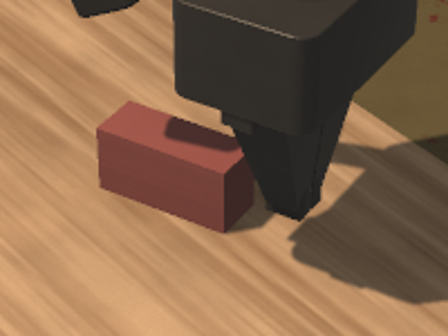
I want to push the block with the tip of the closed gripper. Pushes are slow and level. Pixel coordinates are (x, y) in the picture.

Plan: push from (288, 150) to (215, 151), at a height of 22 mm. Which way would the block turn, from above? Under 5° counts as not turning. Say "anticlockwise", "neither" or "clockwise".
clockwise
